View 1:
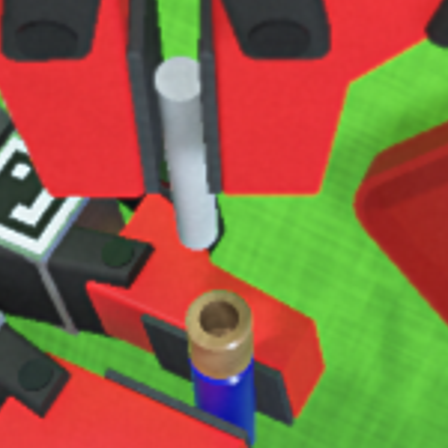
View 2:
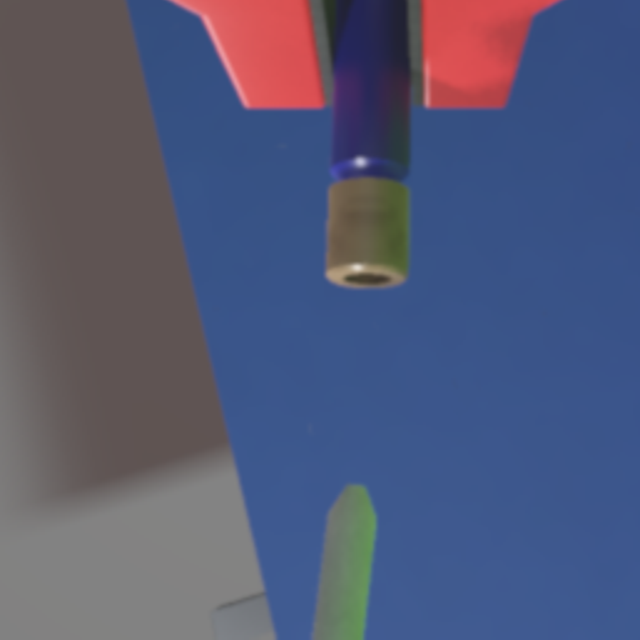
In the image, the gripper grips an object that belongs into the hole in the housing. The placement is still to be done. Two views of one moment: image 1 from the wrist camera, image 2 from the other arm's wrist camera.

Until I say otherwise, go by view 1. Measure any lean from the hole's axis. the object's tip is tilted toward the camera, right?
no
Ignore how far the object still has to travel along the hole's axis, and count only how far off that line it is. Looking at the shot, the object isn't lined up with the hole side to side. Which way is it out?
Left
